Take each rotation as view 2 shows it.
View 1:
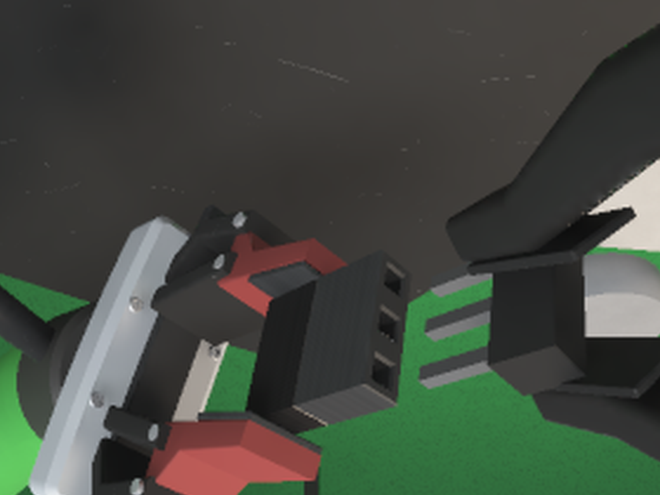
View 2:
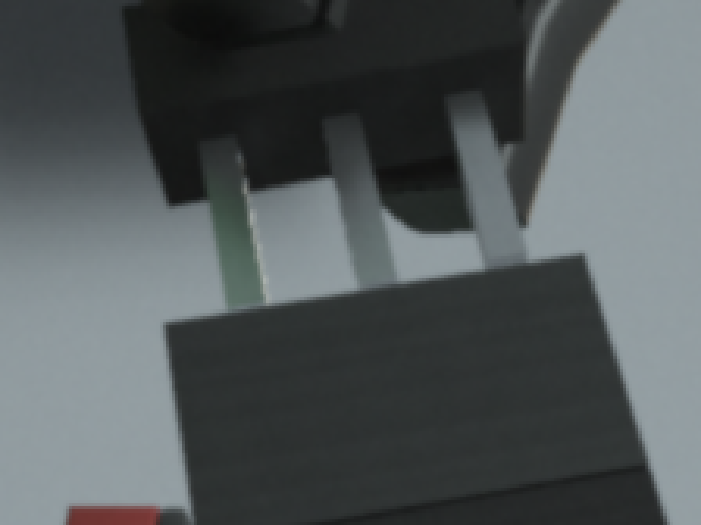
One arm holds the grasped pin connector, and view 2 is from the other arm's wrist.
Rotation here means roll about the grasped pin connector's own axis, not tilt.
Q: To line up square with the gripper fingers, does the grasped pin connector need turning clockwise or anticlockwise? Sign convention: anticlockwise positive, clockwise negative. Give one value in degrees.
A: 31
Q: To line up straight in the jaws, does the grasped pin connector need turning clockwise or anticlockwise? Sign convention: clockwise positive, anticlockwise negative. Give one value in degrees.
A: -31
